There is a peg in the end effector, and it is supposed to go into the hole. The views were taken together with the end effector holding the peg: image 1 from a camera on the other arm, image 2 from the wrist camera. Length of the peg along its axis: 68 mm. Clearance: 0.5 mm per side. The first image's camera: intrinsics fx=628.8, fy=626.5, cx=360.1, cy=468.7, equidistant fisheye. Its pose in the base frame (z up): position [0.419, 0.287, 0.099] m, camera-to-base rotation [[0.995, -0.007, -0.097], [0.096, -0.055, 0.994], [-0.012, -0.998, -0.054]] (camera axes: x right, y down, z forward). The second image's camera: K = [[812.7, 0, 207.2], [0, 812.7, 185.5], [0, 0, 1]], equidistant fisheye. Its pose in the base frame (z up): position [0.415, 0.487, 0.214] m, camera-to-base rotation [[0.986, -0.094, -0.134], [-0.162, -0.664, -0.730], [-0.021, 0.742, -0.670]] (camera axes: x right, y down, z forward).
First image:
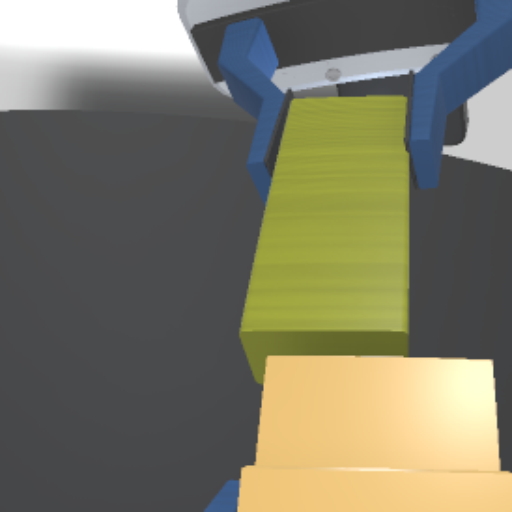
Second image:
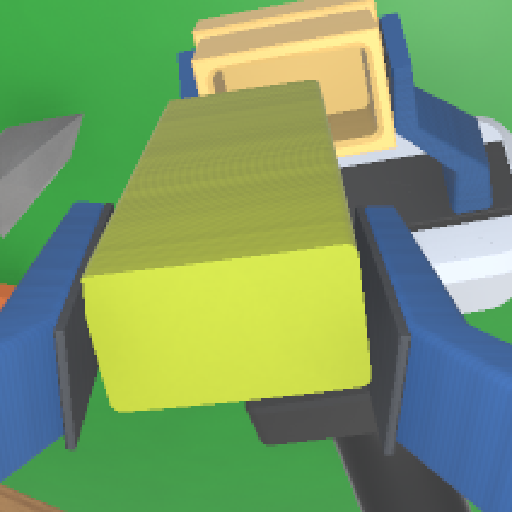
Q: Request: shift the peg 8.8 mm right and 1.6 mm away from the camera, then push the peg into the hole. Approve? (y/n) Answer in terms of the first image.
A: No. Swing the peg's rear end 3 degrees towards the camera, pivoting on its leading end. Turn it 2 degrees counterclockwise, as seen from its rear end. Then make that move, and push it straight in.

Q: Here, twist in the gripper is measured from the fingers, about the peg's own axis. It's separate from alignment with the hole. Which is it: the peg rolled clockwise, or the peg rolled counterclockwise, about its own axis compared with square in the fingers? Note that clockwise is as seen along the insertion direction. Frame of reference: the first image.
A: counterclockwise
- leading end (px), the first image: (326, 359)
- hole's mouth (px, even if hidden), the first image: (379, 391)
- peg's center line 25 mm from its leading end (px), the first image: (337, 251)
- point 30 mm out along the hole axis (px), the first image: (381, 254)
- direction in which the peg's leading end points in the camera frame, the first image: [-0.05, 0.91, -0.42]
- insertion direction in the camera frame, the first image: [-0.03, 0.93, -0.37]
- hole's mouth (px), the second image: (296, 105)
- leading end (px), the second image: (249, 133)
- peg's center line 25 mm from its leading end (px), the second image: (243, 181)
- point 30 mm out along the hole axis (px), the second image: (299, 167)
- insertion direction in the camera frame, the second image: [0.09, -0.39, 0.92]
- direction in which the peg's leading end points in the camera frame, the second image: [0.08, -0.34, 0.94]
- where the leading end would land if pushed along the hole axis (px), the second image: (250, 124)
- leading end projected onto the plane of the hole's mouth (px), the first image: (324, 385)
